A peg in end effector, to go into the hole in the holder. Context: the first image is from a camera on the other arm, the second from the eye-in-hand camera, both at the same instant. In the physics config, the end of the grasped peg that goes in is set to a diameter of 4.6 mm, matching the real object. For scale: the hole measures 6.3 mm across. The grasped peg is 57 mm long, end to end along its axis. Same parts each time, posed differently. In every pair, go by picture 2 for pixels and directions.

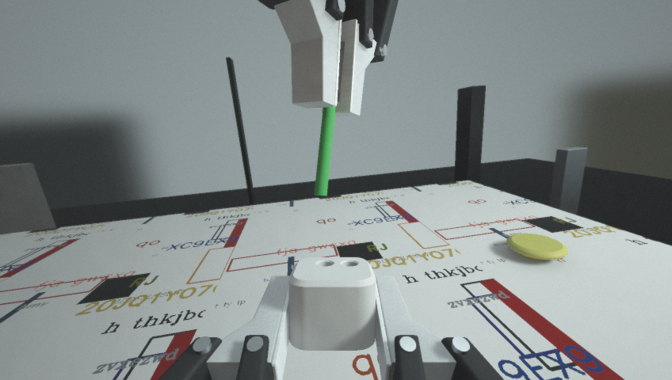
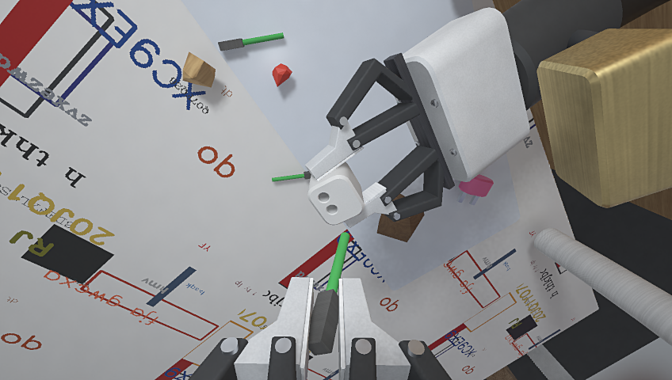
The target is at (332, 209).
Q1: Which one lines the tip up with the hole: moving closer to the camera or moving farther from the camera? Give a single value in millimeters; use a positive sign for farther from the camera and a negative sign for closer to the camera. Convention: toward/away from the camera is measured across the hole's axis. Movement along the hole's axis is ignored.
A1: +2
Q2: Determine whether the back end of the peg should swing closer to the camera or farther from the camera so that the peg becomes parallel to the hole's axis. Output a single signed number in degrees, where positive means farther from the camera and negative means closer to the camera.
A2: 0
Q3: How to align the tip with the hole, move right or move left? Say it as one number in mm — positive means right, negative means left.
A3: -7
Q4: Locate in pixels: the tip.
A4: (345, 236)

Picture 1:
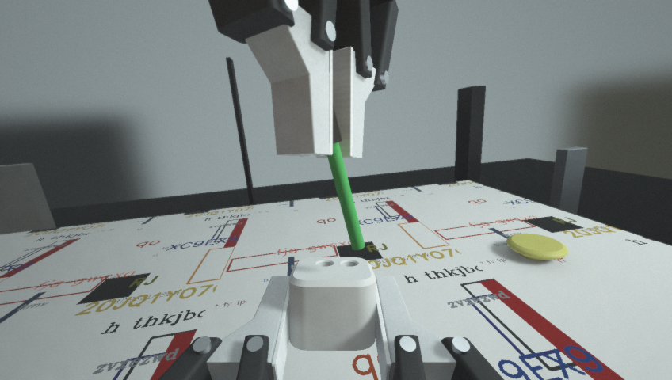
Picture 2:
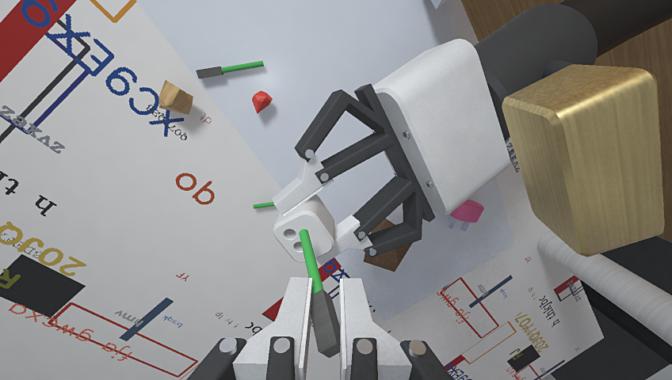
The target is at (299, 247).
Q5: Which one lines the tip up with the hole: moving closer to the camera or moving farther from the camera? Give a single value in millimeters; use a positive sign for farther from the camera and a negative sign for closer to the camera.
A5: +17
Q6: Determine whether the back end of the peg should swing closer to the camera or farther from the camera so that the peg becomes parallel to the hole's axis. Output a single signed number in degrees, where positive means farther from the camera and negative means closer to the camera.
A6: -5
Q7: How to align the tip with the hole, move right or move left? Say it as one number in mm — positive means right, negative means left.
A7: -1
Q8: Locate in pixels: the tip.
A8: (303, 232)

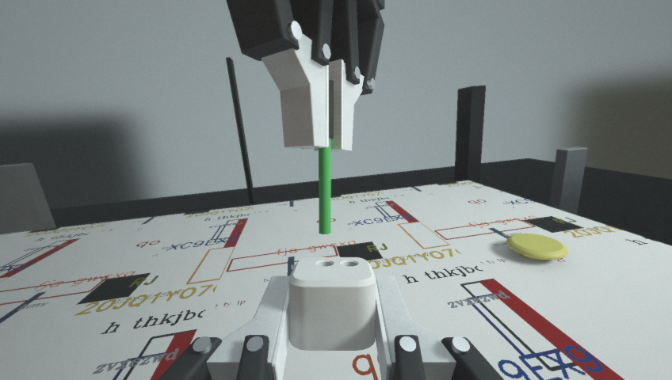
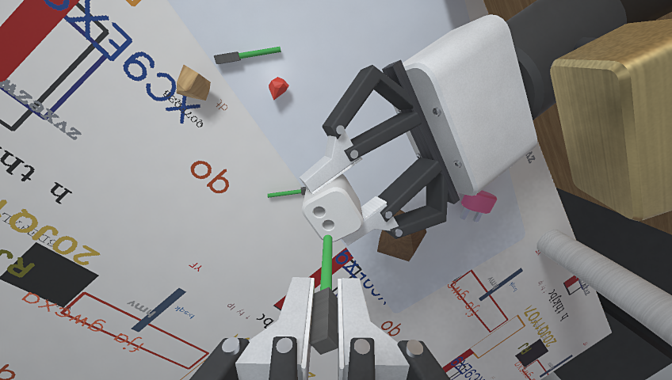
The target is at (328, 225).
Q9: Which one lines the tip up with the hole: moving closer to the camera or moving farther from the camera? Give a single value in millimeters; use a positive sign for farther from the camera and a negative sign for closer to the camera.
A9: 0
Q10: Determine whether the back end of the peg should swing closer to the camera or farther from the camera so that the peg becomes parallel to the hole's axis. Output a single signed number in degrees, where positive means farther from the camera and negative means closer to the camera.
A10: 0
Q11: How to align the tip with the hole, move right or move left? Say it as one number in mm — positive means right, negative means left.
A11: 0
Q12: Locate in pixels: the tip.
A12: (327, 238)

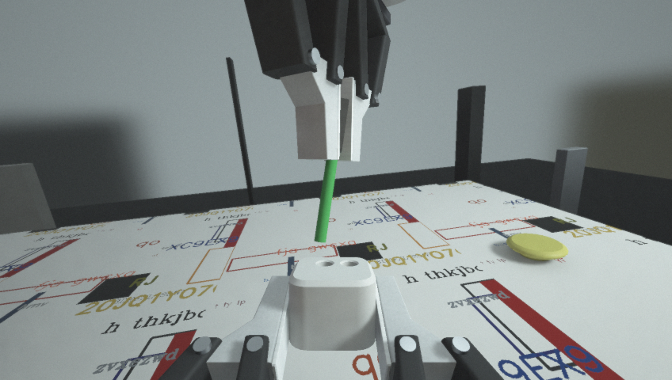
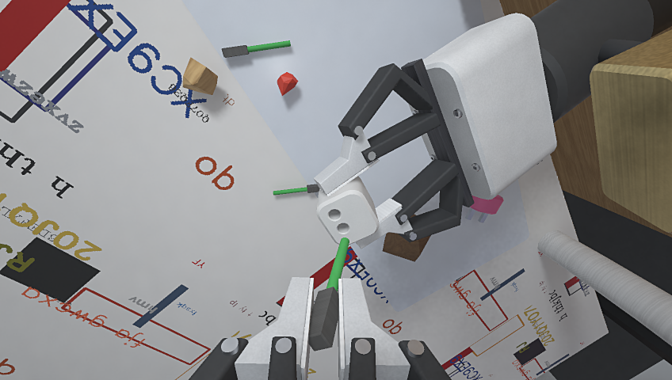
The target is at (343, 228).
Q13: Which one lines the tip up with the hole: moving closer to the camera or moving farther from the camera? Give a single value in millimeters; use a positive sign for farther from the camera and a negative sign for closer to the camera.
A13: -2
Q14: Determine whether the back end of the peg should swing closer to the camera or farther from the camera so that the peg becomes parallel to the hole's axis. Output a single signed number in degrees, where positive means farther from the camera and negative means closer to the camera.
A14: +4
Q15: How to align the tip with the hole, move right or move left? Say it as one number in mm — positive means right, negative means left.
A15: -1
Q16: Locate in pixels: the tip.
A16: (345, 241)

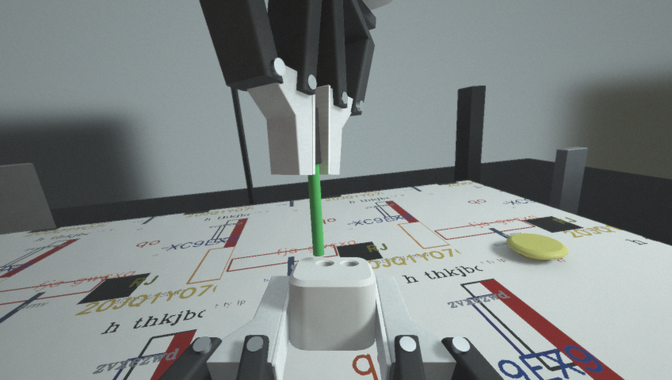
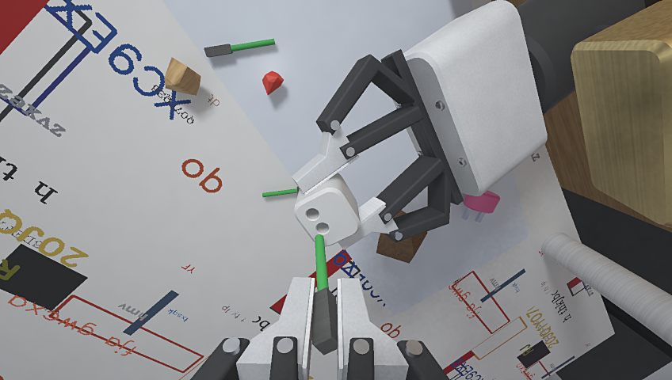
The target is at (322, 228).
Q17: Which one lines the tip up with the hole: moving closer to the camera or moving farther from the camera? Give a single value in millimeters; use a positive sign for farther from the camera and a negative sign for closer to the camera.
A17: -4
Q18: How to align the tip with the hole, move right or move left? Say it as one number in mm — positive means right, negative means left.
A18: +1
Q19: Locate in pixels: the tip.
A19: (319, 238)
